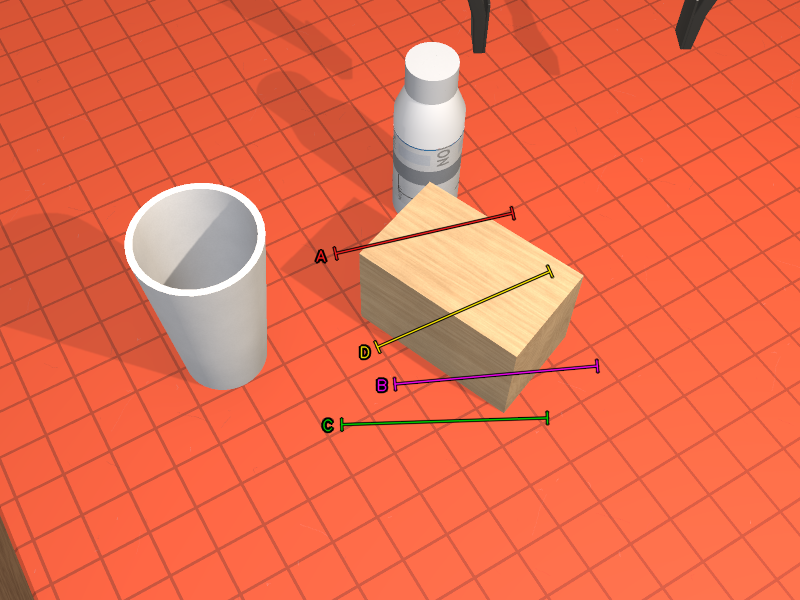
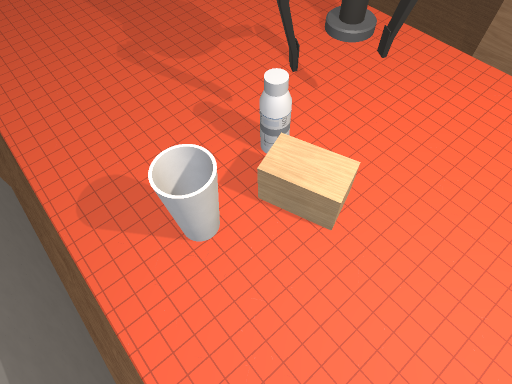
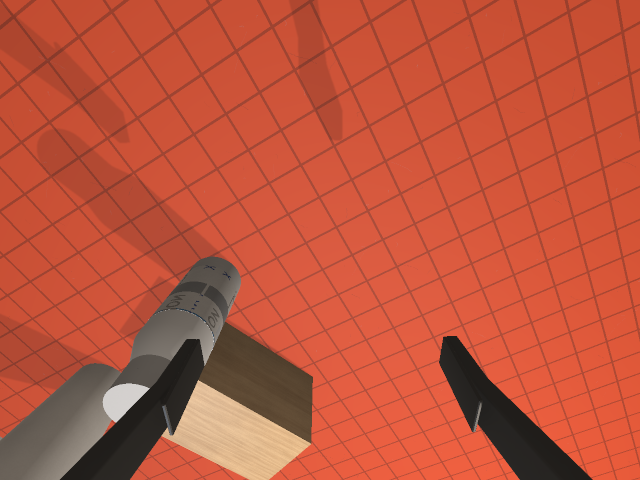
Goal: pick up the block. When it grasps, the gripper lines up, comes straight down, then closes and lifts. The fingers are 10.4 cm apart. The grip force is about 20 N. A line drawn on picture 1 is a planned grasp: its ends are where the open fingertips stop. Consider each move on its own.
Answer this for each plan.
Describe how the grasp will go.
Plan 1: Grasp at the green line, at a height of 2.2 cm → The fingers miss it, and close on air.
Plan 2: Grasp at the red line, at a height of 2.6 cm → It slips out as the fingers close.
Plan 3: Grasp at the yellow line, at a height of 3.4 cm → It's held firmly, and lifts cleanly.
